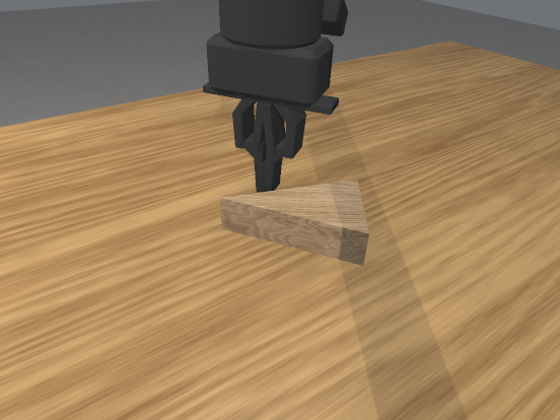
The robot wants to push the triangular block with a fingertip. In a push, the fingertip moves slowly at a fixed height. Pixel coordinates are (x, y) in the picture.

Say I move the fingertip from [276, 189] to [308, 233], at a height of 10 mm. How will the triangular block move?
It slides, and turns counterclockwise by about 40° (seen from above).
